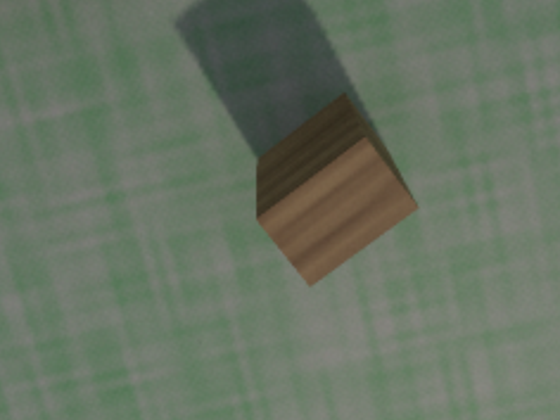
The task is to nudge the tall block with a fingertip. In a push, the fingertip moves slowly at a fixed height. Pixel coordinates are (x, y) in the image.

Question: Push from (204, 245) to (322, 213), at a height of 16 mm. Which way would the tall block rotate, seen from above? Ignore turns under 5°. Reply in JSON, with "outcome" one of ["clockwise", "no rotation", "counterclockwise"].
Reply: {"outcome": "counterclockwise"}
